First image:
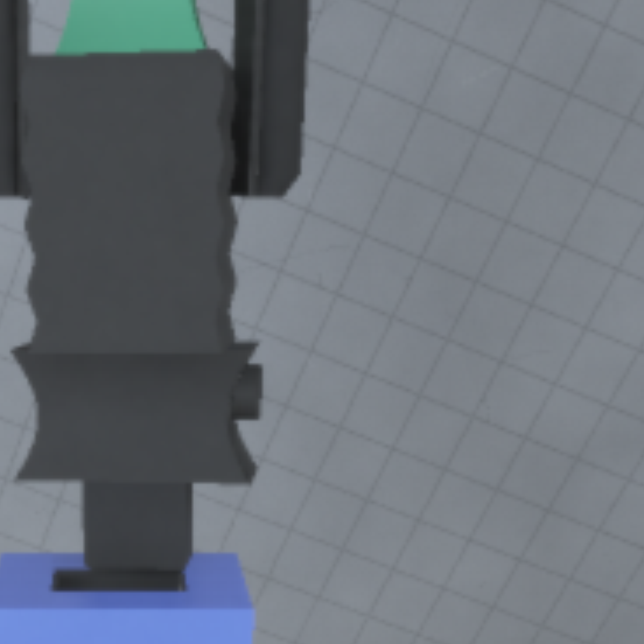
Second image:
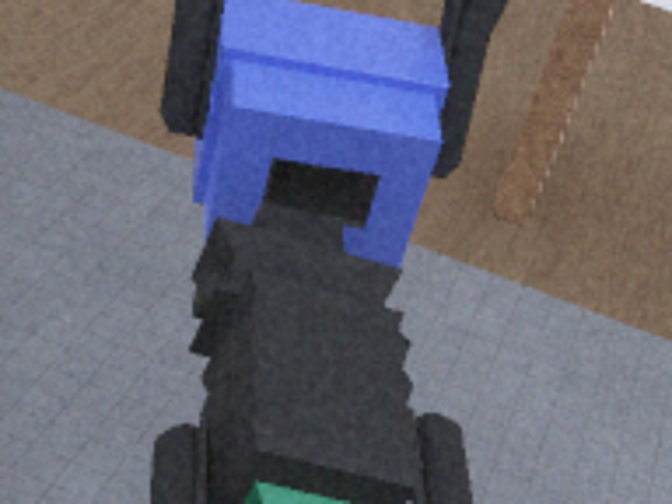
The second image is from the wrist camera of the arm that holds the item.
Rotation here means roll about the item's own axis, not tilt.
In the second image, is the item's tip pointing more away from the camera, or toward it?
away
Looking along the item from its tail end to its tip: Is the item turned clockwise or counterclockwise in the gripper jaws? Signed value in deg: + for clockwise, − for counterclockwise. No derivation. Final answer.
23.3
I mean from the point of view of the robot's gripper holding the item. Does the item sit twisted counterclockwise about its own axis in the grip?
no
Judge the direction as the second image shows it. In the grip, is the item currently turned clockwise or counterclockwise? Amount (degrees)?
clockwise, 23.3°
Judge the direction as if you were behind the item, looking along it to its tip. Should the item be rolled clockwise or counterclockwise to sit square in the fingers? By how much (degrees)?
counterclockwise, 23.3°
